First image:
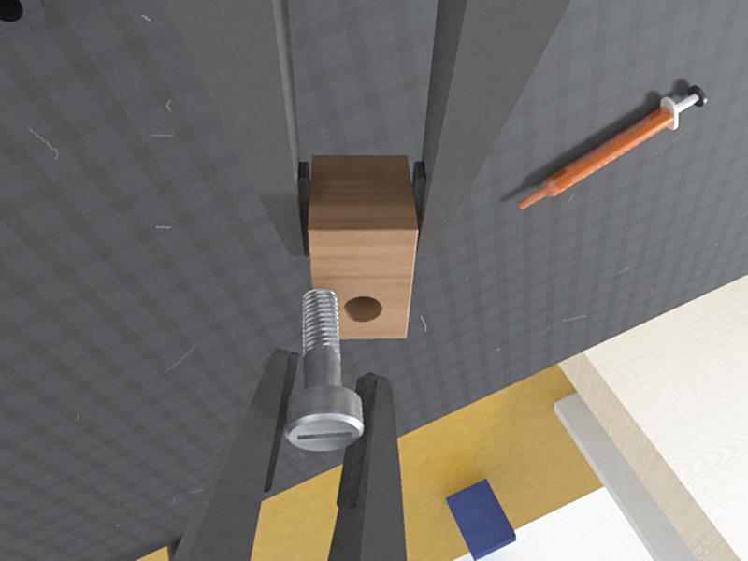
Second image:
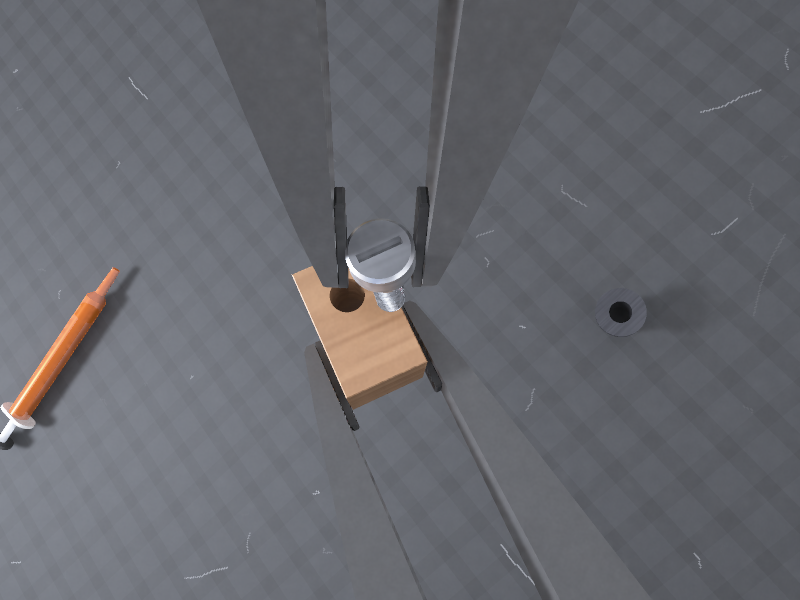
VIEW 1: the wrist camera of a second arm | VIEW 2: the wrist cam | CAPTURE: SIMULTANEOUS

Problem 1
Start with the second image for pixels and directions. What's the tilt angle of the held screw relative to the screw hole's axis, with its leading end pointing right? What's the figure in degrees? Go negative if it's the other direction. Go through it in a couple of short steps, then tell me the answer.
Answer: Leading end at [390, 298]
20 mm back along its center line: [382, 261]
If it were straight, that would be at [390, 265]
The difference has a component of 7.2 px left
At about 5.92 px/mm, that's 7.2 / 5.92 = 1.2 mm
Its rear end leans asin(1.2 / 20) = 3° that way, so its leading end points right
Final answer: +3
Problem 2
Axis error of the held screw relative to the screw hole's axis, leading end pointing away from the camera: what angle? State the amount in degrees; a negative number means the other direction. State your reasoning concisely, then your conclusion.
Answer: Leading end at [390, 298]
20 mm back along its center line: [382, 261]
If it were straight, that would be at [390, 265]
The difference has a component of 5.3 px away from the camera
At about 5.61 px/mm, that's 5.3 / 5.61 = 0.9 mm
Its rear end leans asin(0.9 / 20) = 3° that way, so its leading end points towards the camera
Final answer: -3
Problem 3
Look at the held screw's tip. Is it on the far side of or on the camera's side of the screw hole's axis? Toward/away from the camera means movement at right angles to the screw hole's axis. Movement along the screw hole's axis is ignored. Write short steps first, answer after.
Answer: The second image: leading end at [390, 298], screw hole at [347, 295]
The first image: leading end at [319, 298], screw hole at [362, 309]
Let g be the gap along the axis, d the offset away from the second image's camera, and s the offset to the right in the second image
s ≈ 8.6 mm
In the second image it looks -2.8 mm out along the axis: 0.29 g + 0.95 d - 0.11 s = -2.8
In the first image it looks -2.3 mm out along the axis: 0.76 g + 0.62 d - 0.21 s = -2.3
Solving: g = 1.3 mm, d = -2.3 mm
Final answer: camera's side
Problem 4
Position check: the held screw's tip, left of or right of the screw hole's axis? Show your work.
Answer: Leading end at [390, 298], screw hole at [347, 295]
Gap along the axis ≈ 1.2 mm
Pushed straight in, it lands at [390, 300]
Its miss has a component of 42.5 px right
Scale that way ≈ 4.97 px/mm
Offset = 42.5 / 4.97 = 8.6 mm
Final answer: right
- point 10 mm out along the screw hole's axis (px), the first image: [364, 354]
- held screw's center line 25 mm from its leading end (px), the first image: [324, 432]
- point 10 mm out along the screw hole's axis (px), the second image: [343, 280]
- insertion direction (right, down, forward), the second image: [-0.01, 0.27, 0.96]
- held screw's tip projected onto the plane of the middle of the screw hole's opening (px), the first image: [319, 292]
